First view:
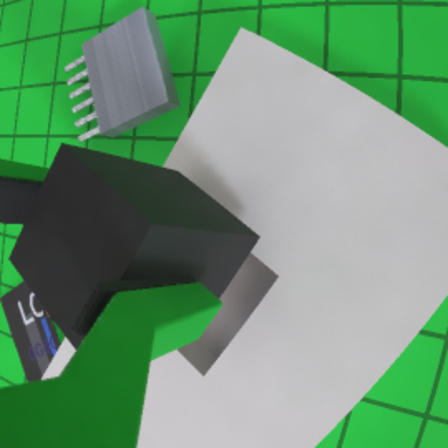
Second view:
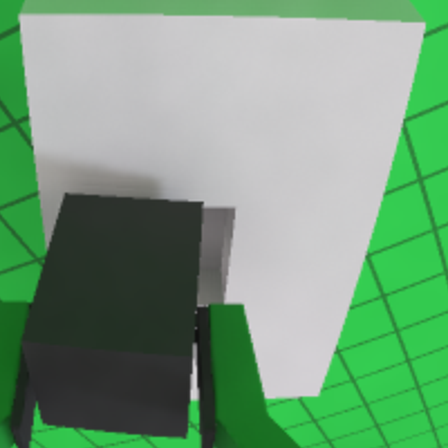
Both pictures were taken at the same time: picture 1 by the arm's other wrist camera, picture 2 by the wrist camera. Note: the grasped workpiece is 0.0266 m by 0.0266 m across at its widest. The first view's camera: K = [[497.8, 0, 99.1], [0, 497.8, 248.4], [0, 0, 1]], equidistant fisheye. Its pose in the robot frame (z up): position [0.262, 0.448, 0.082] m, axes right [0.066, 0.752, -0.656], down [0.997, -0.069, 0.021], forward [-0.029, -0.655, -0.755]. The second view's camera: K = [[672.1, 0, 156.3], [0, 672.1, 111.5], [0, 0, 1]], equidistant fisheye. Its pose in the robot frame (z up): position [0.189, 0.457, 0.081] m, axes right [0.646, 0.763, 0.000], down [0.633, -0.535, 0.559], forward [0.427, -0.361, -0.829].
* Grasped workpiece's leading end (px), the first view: [187, 250]
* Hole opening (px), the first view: [193, 286]
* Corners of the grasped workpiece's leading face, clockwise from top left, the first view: [178, 170], [260, 236], [195, 333], [126, 261]
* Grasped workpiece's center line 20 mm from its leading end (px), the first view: [128, 247]
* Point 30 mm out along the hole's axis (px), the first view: [111, 299]
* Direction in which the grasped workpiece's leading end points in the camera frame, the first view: [0.71, 0.03, 0.70]
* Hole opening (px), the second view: [158, 259]
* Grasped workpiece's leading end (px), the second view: [134, 246]
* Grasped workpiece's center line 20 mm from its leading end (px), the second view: [121, 323]
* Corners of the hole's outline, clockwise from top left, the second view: [83, 205], [236, 206], [224, 304], [91, 303]
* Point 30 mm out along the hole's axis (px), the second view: [159, 376]
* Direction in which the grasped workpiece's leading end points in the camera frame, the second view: [0.09, -0.56, 0.82]
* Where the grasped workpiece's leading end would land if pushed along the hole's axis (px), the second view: [135, 236]
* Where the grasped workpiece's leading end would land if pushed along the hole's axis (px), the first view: [193, 250]
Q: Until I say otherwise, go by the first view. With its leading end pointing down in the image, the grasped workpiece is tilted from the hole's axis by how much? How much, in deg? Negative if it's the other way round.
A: 4
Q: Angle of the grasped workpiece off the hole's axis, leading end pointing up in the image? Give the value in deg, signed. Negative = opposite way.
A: -4
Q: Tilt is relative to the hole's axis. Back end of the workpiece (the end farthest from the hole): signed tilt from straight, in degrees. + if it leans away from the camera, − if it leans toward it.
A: 4°
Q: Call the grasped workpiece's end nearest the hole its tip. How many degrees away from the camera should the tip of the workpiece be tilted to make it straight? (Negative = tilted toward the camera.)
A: 4°
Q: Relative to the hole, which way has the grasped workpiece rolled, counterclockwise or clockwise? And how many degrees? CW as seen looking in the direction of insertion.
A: 1° counterclockwise
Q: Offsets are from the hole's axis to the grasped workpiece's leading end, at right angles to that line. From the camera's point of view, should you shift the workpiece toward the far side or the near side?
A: The far side
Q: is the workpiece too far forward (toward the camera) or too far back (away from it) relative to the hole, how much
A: too far forward, 1 mm
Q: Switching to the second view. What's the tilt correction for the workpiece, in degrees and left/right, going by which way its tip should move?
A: 5° left
